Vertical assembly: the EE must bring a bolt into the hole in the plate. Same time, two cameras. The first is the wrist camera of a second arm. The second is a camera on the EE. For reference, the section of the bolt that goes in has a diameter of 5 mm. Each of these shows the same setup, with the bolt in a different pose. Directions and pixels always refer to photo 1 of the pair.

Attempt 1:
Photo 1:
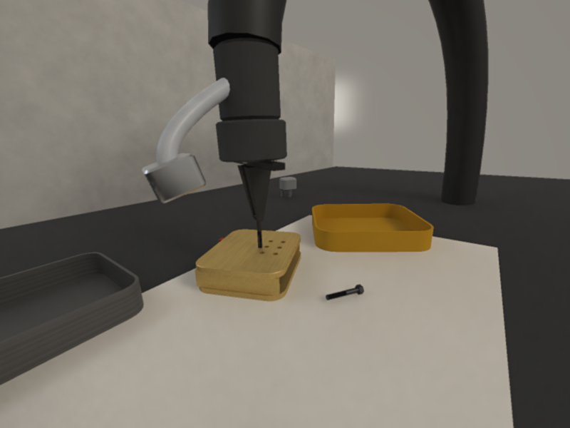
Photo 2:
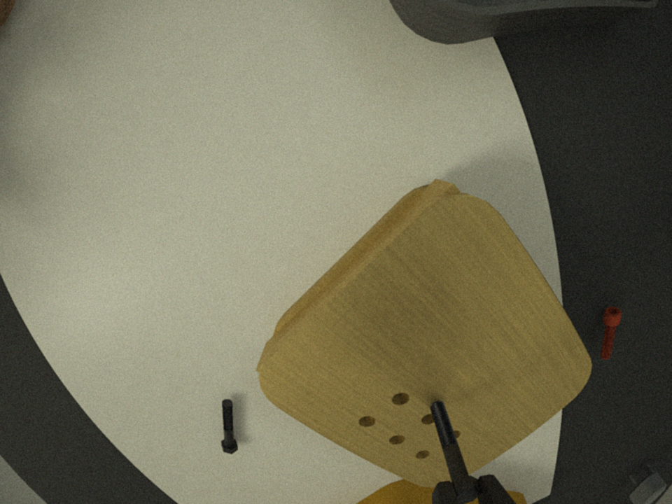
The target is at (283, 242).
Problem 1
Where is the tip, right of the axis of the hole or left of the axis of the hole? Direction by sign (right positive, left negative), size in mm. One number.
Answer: -24.9
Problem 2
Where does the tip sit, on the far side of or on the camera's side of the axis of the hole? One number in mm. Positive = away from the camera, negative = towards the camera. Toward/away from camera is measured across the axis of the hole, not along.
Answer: -12.3
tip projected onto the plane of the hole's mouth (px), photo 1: (260, 247)
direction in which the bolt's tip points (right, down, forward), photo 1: [0.03, 0.96, 0.28]

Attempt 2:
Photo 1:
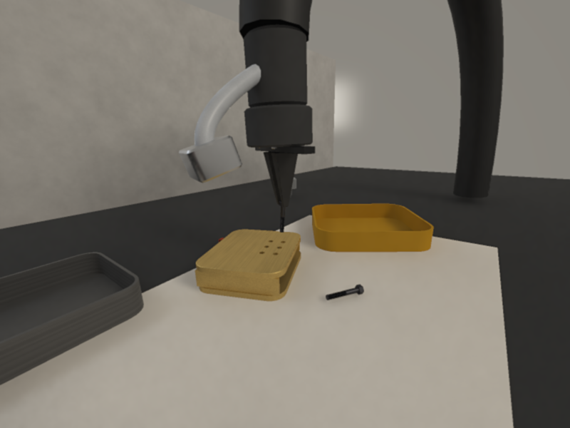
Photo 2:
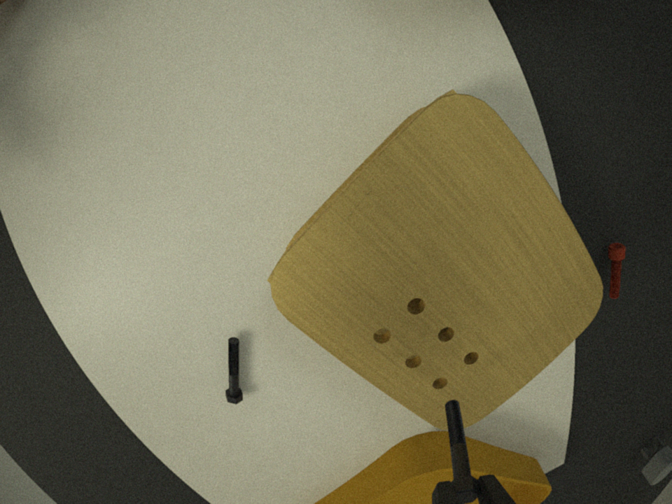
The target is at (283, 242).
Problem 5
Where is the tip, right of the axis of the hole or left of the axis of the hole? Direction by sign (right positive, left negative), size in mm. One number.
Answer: -1.1
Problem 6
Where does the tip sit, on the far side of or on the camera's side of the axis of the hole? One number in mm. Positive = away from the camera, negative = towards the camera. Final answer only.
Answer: +0.5
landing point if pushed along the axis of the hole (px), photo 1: (282, 241)
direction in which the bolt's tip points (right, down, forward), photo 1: [-0.05, 0.91, 0.40]

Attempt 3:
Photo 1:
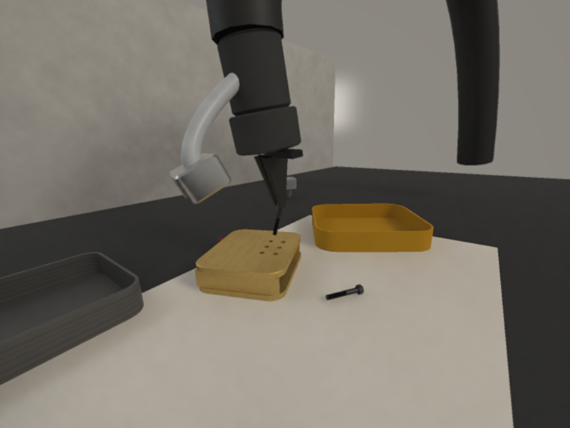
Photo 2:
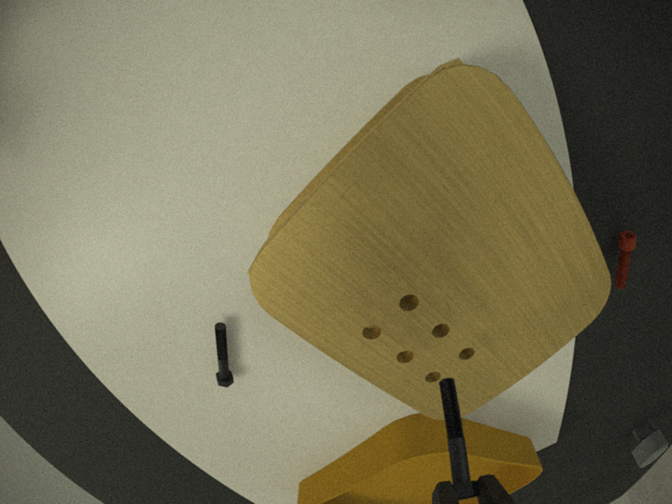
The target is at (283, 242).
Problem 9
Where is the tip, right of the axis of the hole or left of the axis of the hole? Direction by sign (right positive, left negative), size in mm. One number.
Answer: -9.2
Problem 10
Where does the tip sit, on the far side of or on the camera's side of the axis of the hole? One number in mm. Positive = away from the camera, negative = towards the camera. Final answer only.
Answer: -5.0
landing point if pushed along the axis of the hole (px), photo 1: (274, 244)
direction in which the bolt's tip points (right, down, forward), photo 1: [-0.21, 0.97, 0.14]

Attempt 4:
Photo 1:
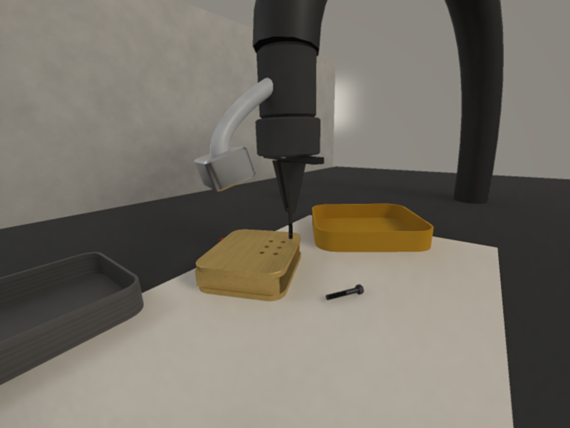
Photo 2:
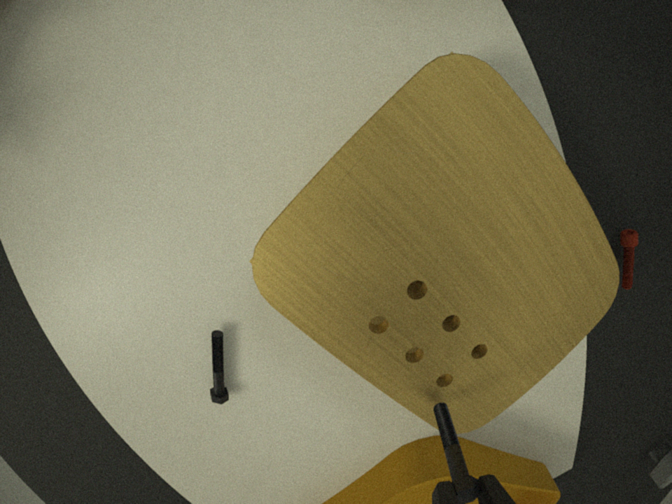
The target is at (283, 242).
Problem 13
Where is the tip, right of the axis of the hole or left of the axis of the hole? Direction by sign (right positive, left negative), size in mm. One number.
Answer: +8.7
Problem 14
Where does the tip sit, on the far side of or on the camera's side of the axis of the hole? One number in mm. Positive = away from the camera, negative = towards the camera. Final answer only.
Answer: +4.5
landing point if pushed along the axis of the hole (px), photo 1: (290, 240)
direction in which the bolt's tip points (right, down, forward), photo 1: [0.02, 0.95, 0.32]

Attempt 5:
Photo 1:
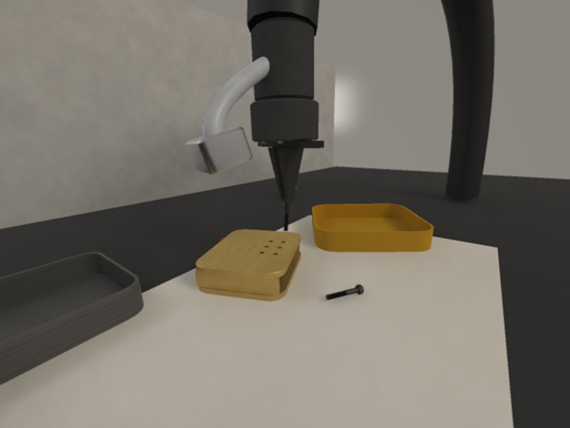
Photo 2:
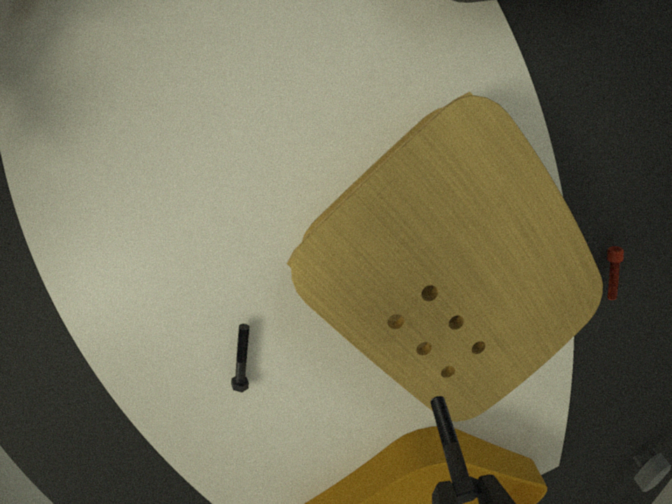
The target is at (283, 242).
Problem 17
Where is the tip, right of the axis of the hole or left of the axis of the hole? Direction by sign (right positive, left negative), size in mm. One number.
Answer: +3.3
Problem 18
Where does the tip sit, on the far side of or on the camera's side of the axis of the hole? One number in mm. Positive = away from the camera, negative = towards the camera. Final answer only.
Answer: -8.0
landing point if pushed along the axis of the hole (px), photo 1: (286, 244)
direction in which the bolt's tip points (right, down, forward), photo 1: [-0.05, 0.97, 0.22]
